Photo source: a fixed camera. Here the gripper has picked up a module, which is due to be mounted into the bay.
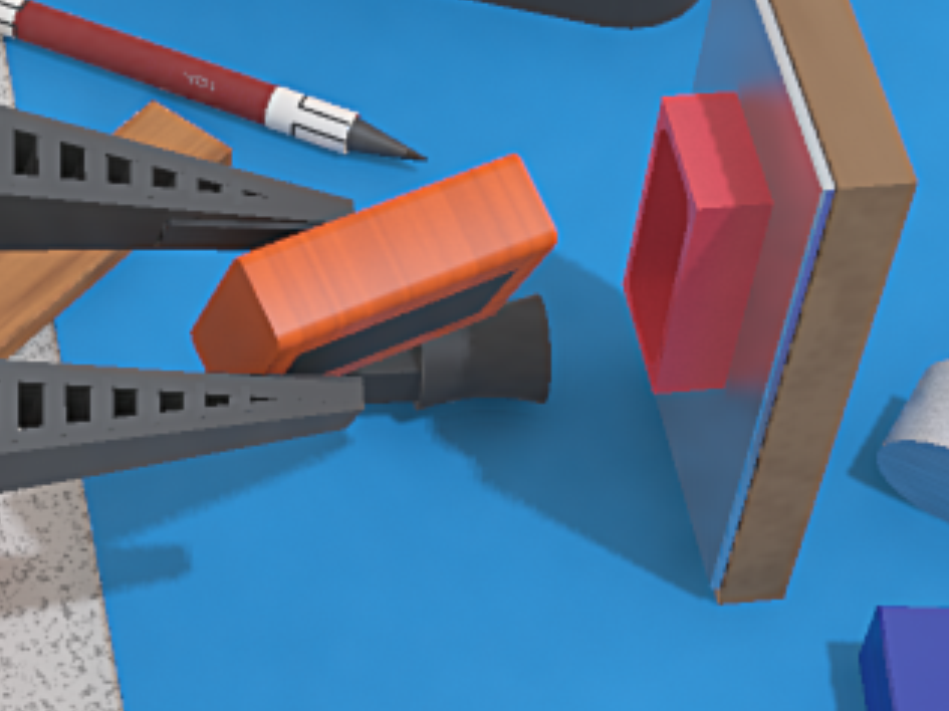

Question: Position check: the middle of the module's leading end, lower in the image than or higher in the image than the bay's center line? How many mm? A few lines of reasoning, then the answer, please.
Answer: Leading end at (502,236), bay at (657,248)
Gap along the axis ≈ 27.3 mm
Pushed straight in, it lands at (663,224)
Its miss has a component of 24.2 px toward the top of the picture
Scale that way ≈ 6.01 px/mm
Offset = 24.2 / 6.01 = 4.0 mm
Answer: higher, 4.0 mm

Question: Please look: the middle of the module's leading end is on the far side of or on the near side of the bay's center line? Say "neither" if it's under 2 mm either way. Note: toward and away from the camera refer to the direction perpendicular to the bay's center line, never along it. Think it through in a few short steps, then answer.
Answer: Leading end at (502,236), bay at (657,248)
Gap along the axis ≈ 27.3 mm
Pushed straight in, it lands at (663,224)
Its miss has a component of 7.2 px to the near side
Scale that way ≈ 1.57 px/mm
Offset = 7.2 / 1.57 = 4.6 mm
Answer: near side

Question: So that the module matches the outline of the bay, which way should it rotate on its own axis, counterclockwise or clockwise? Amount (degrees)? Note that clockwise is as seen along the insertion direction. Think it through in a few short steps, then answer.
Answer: Across its leading end, its midline runs from (480,193) to (524,280)
Matched to the bay, that would run from (476,204) to (528,270)
So it's rolled about 23° clockwise
Answer: counterclockwise, 23°

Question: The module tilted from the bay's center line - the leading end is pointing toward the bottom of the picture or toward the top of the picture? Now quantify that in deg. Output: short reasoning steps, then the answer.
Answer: Leading end at (502,236)
50 mm back along its center line: (236,339)
If it were straight, that would be at (202,260)
The difference has a component of 80.5 px toward the bottom of the picture
At about 6.2 px/mm, that's 80.5 / 6.2 = 13.0 mm
Its back end leans asin(13.0 / 50) = 15° that way, so its leading end points toward the top of the picture
Answer: up, 15°

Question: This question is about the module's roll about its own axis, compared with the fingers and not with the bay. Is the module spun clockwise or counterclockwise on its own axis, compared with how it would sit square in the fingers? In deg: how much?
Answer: counterclockwise, 2°

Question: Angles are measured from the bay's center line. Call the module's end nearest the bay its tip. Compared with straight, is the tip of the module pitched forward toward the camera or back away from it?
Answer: The tip is pitched back away from the camera.

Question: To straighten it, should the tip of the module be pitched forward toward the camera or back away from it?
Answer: The tip should be pitched forward toward the camera.

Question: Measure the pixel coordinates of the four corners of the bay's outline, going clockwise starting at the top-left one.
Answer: (663,116), (691,208), (652,374), (627,285)

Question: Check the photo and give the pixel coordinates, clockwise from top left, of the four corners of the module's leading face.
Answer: (515,148), (561,239), (490,319), (448,234)

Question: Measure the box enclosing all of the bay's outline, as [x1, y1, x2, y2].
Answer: [627, 116, 691, 374]

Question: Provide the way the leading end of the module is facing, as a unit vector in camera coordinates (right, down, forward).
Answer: [0.88, -0.36, 0.30]

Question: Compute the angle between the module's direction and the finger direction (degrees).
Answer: 23°

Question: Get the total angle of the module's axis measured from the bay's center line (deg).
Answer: 20°
